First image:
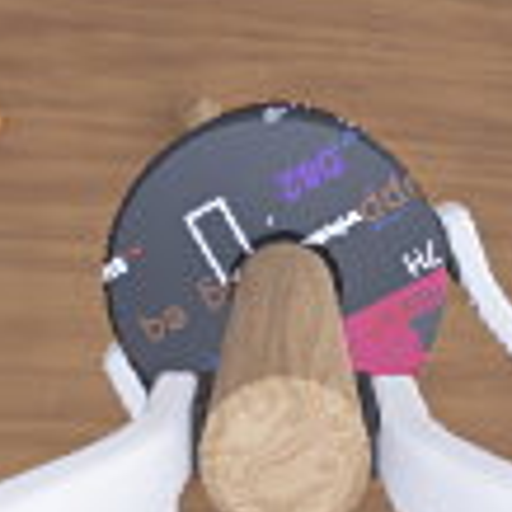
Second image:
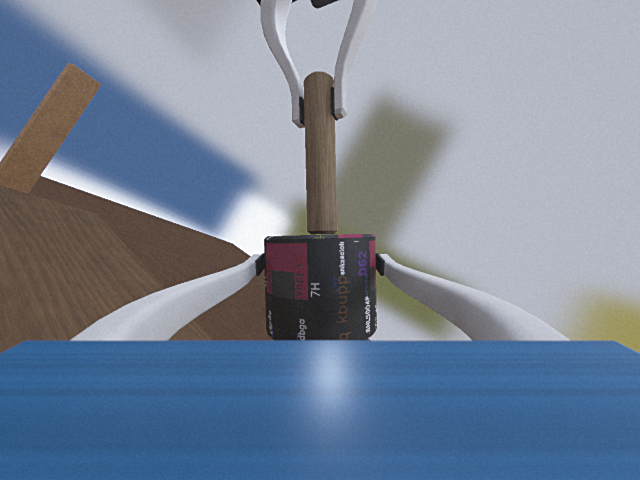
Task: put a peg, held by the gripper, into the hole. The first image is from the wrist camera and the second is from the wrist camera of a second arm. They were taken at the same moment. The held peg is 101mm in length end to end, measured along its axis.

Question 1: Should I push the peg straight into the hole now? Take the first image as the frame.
Yes. It's lined up and straight, so push it straight in.

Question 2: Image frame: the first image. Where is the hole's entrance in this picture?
[284, 287]

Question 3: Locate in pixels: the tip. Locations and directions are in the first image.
[284, 288]

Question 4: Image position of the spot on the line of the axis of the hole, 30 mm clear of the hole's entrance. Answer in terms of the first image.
[284, 321]

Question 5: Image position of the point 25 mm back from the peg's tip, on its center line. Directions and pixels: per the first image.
[284, 315]

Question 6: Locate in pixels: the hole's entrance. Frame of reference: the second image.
[322, 235]

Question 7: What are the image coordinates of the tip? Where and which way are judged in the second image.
[322, 234]

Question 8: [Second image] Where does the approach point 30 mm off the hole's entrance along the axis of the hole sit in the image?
[321, 189]

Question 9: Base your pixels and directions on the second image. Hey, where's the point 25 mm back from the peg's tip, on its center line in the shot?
[321, 196]

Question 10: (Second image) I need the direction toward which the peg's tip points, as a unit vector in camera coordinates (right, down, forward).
[0.02, 1.00, 0.02]

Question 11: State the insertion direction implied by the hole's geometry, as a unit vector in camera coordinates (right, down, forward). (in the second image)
[0.02, 1.00, 0.02]

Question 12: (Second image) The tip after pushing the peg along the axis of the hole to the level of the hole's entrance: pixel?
[322, 235]

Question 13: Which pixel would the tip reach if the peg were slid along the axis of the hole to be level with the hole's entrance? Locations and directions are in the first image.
[284, 287]

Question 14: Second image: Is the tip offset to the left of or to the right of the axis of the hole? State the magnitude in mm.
0 mm

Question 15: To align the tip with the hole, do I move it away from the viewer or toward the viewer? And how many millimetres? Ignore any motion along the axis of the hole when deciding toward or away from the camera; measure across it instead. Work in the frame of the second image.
0 mm
